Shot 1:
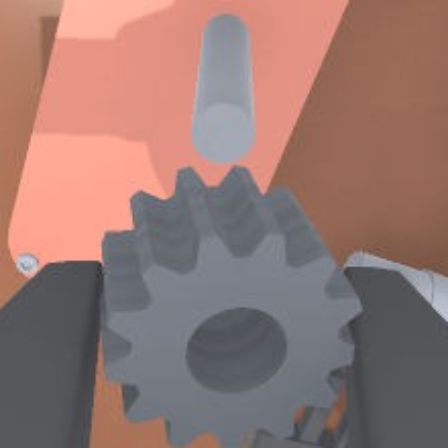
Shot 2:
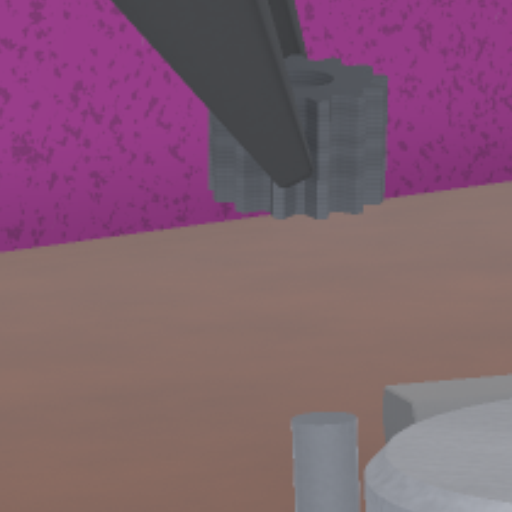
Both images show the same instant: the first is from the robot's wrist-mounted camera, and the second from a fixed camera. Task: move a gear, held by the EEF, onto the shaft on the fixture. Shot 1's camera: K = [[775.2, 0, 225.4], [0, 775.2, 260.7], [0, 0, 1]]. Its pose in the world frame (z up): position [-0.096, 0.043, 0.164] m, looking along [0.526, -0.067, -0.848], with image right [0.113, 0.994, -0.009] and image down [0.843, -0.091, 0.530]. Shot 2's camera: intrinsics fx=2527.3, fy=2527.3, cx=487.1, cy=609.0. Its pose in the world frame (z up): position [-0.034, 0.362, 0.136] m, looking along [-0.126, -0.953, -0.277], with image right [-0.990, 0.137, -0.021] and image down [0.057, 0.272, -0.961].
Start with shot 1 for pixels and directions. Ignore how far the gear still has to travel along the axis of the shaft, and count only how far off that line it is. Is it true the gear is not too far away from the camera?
No
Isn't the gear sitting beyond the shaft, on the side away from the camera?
Yes
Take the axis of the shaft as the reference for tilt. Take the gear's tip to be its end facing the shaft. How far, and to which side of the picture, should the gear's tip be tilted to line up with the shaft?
10° to the right
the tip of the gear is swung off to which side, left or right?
left
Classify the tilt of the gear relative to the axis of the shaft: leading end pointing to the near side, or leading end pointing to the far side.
Far side
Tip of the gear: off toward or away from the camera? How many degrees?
Away, 4°
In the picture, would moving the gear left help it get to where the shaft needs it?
No
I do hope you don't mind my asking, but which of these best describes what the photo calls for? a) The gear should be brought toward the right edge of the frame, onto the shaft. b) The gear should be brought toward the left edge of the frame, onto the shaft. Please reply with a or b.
a
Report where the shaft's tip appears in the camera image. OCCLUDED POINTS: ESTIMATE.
(223, 134)
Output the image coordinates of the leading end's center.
(209, 268)
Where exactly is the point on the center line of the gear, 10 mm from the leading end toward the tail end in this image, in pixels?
(226, 320)
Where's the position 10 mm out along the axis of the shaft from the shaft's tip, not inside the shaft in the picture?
(222, 166)
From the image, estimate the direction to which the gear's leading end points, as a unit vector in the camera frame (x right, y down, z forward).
[-0.17, -0.47, 0.87]
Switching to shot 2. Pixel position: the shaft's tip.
(324, 418)
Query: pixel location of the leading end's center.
(297, 192)
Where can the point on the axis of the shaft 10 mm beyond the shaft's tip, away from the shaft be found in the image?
(321, 342)
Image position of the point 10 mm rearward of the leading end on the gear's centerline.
(298, 116)
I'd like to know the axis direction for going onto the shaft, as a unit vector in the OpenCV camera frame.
[0.02, 0.96, 0.28]
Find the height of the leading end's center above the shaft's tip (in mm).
29.3
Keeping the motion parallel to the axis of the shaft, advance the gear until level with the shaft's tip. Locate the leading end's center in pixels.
(306, 417)
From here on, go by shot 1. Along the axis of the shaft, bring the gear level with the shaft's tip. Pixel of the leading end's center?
(215, 150)
